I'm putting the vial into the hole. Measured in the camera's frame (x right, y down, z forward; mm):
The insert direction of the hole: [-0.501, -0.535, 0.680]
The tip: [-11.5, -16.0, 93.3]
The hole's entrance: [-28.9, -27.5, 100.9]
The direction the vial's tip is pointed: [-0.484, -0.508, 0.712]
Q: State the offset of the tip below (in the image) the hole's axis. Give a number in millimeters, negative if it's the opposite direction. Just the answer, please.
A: 4.3

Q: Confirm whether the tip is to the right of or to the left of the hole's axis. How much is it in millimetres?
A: right, 8.5 mm

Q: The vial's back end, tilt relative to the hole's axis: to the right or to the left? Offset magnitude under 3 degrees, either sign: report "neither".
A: neither

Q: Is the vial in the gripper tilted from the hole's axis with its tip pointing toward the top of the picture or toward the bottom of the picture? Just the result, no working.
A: down
